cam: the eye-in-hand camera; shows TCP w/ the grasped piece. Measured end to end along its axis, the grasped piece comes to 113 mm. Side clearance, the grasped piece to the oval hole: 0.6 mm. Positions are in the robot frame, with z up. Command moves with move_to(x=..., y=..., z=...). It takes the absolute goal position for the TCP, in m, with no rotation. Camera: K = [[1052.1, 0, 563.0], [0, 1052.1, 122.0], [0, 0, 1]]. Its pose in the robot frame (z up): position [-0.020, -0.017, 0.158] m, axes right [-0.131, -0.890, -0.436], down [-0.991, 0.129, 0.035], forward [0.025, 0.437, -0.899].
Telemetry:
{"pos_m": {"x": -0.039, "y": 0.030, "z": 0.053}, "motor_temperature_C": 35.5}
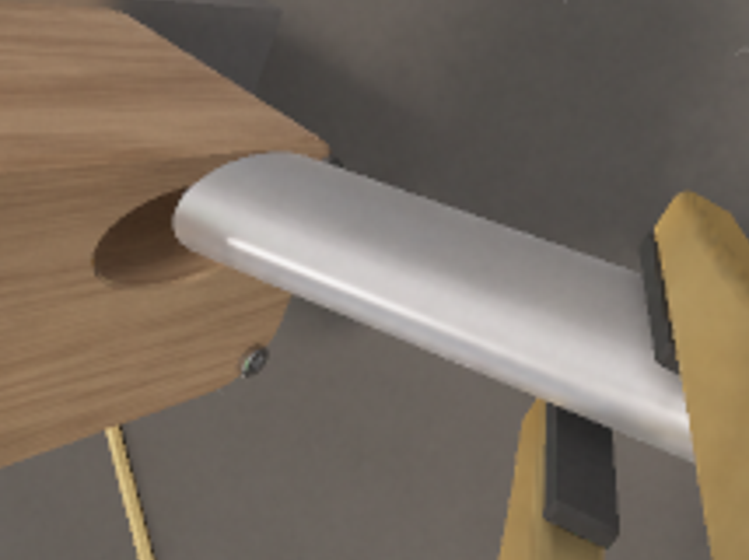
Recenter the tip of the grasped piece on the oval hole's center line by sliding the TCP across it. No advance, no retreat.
move_to(x=-0.047, y=0.035, z=0.053)
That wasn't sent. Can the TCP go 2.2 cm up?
move_to(x=-0.039, y=0.030, z=0.075)
